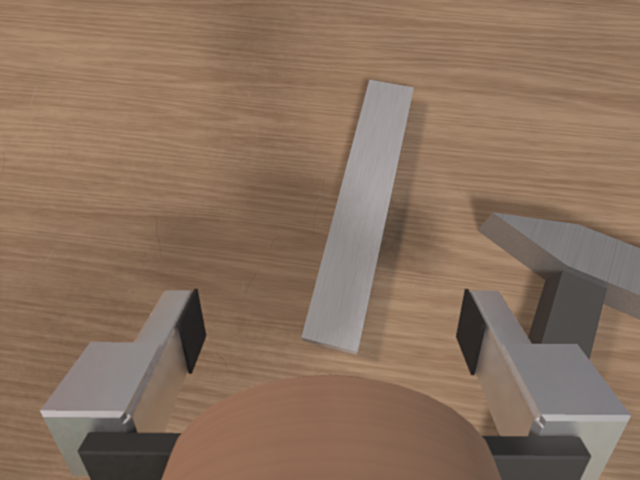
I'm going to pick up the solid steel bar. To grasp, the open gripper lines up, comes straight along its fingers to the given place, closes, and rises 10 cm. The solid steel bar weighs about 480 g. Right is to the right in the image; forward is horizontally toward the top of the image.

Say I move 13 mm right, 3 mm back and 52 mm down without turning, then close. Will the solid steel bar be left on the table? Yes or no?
Yes

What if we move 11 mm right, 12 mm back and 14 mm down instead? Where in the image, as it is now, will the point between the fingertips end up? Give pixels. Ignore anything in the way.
(358, 350)

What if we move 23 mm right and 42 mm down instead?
(379, 330)

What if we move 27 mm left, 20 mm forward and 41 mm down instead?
(274, 289)

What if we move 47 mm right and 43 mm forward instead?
(444, 208)
